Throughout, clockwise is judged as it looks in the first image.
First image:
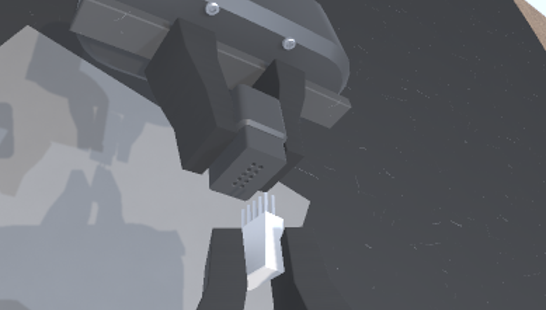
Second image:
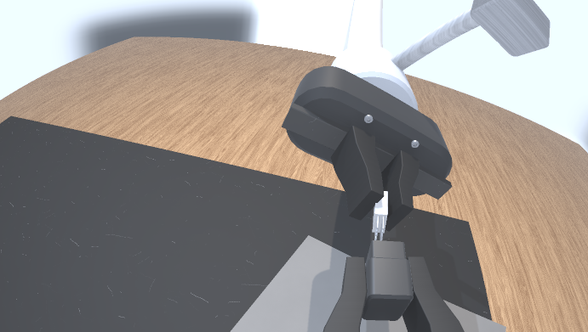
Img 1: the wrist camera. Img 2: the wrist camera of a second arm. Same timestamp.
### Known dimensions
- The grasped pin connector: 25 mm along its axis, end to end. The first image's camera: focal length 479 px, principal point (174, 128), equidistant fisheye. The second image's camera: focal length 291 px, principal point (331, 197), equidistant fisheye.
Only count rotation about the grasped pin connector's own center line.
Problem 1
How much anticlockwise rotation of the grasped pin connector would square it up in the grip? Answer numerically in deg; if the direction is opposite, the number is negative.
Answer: 29
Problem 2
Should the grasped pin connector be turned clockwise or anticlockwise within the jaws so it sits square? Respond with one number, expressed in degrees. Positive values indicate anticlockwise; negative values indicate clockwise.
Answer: 29
